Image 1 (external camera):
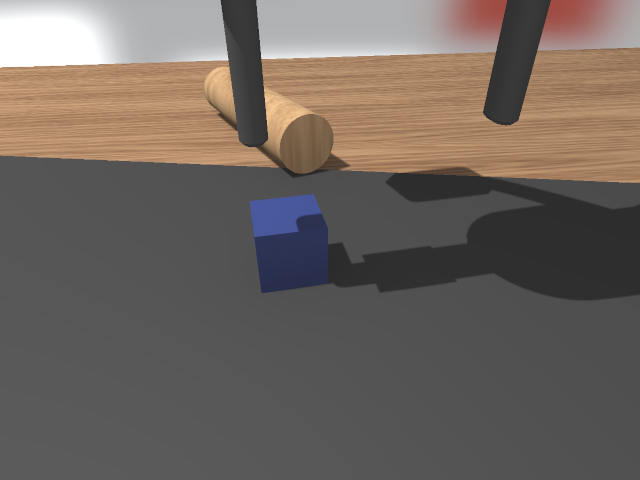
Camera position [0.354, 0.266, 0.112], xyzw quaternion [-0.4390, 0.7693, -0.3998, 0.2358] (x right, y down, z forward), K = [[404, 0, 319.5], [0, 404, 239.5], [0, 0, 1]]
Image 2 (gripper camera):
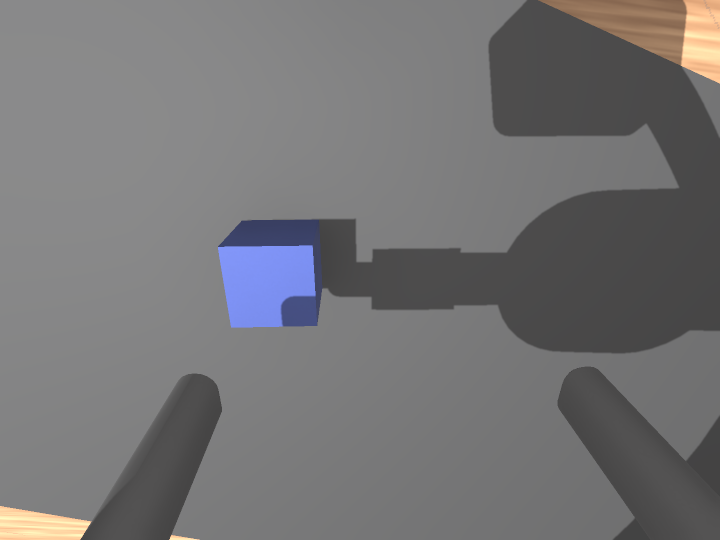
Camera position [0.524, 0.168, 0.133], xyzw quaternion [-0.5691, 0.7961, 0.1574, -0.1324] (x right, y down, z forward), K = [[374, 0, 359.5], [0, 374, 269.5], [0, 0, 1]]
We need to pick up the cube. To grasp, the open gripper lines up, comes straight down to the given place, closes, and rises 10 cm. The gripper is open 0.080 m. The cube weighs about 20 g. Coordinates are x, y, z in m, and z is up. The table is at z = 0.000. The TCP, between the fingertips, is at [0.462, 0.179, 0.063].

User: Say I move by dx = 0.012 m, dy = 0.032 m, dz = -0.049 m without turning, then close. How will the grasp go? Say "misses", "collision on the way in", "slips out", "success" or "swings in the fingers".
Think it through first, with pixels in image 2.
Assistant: Open fingertips: [165, 294] and [391, 291]
Their height above the table: 0.014 m
Way in: clear.
The fingers overlap it by 0.014 m from their tips.
Width at the pads: 0.027 m
Once gripped, the pads press on it head-on.
Weight: about 20 g
Center of mass: [277, 270], 0.010 m horizontally from the middle of where it's gripped
The pads can hold that.
Answer: success
